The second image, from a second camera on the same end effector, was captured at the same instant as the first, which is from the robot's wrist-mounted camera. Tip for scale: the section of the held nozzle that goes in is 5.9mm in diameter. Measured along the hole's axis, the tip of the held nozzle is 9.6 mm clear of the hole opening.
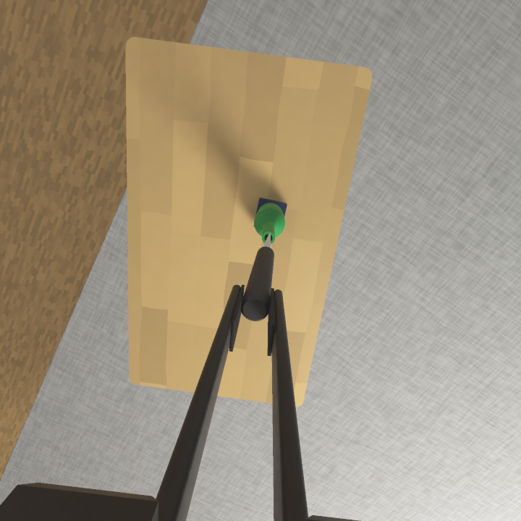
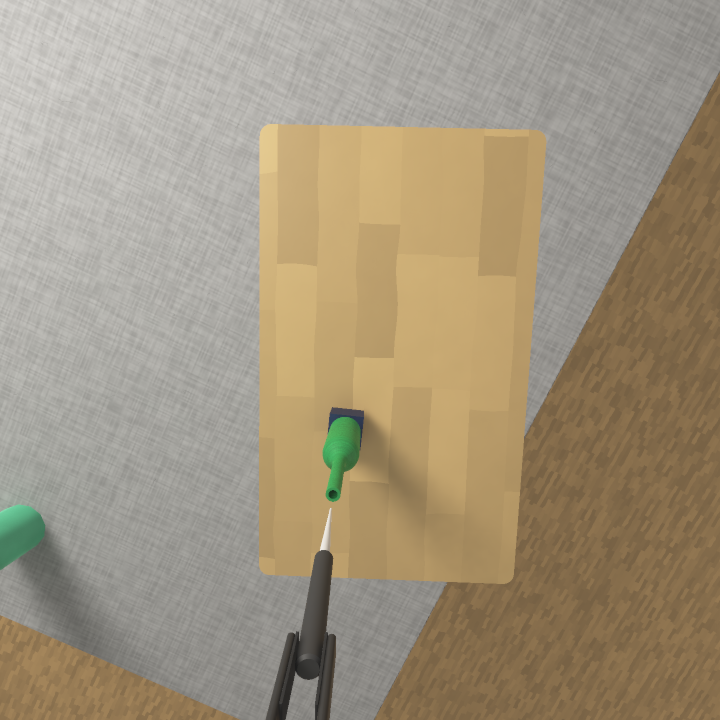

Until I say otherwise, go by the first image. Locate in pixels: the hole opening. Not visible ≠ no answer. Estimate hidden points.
(268, 238)

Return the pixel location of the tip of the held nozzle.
(269, 233)

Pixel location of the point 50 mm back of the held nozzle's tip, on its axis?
(266, 252)

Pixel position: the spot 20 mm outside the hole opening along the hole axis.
(267, 243)

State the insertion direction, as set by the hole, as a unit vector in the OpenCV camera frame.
[0.04, -0.28, 0.96]

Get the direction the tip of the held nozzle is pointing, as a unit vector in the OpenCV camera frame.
[0.07, -0.30, 0.95]

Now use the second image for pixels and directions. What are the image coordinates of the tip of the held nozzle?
(330, 508)

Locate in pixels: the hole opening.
(333, 494)

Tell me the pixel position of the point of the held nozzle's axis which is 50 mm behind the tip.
(324, 553)

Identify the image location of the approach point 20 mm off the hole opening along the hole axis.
(330, 509)

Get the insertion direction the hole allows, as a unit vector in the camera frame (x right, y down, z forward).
[0.02, -0.10, 0.99]

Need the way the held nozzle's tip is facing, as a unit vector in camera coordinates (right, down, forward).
[-0.01, -0.07, 1.00]

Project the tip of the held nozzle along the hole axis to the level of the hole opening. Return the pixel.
(332, 501)

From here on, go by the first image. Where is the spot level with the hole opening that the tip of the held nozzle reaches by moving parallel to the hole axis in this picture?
(269, 231)

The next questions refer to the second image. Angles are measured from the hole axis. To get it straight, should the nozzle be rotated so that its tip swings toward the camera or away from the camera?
Toward the camera

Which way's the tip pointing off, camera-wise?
Away from the camera.

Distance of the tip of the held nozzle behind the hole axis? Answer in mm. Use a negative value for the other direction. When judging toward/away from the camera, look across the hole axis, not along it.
5

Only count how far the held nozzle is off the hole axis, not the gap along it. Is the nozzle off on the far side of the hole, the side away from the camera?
Yes

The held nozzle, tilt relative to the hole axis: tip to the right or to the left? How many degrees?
left, 1°
